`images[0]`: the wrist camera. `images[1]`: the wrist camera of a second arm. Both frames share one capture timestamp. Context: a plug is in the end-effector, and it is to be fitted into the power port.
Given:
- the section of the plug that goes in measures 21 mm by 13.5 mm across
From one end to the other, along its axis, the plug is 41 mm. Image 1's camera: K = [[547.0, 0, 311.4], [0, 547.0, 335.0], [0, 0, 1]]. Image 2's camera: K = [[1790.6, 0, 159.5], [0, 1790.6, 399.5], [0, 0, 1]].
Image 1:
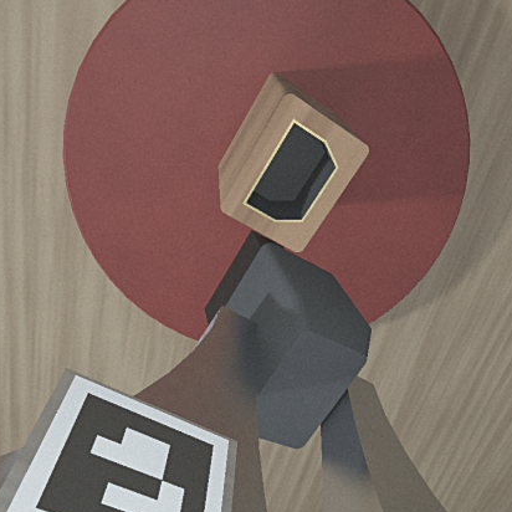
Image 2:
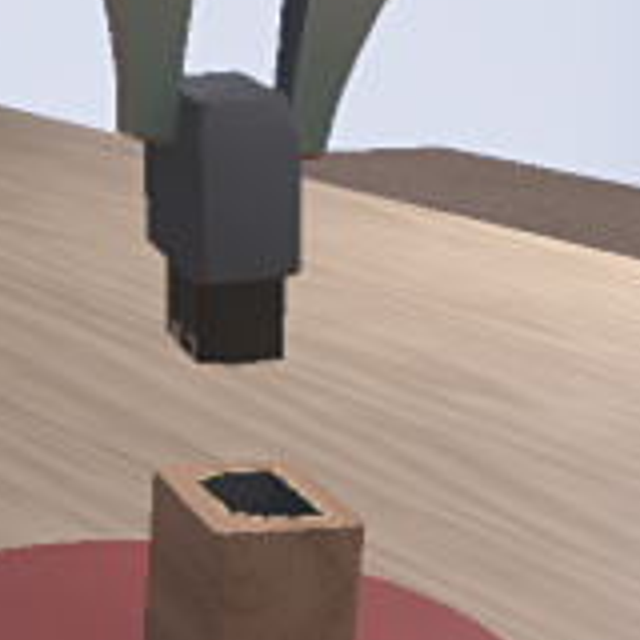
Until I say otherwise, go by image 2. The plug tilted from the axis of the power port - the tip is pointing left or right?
right
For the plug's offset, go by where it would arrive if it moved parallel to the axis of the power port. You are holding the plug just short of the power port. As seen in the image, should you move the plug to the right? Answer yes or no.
Yes
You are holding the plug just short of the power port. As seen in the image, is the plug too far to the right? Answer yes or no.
No
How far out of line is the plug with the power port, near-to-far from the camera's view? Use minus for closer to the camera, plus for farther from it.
+19.5 mm
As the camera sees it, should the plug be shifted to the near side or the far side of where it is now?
the near side
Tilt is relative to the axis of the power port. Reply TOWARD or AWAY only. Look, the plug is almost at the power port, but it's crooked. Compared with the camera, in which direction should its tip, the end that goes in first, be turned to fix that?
TOWARD
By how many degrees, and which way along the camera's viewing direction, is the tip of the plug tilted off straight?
6° away from the camera
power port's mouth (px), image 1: [294, 179]
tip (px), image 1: [253, 282]
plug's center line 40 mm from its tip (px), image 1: [300, 389]
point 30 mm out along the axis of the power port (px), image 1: [315, 227]
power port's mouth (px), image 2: [255, 494]
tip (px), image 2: [221, 343]
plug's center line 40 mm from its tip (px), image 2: [220, 94]
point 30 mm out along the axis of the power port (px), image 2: [270, 301]
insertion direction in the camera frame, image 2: [-0.06, 0.96, 0.27]
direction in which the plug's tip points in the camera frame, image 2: [0.01, 0.93, 0.37]
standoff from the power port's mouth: 18.3 mm
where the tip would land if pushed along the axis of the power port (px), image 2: [213, 453]
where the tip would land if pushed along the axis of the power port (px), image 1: [248, 248]
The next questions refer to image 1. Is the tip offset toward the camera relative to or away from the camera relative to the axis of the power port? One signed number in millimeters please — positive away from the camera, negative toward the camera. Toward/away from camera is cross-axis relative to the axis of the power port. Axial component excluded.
14.0
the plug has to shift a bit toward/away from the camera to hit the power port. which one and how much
toward, 14.0 mm
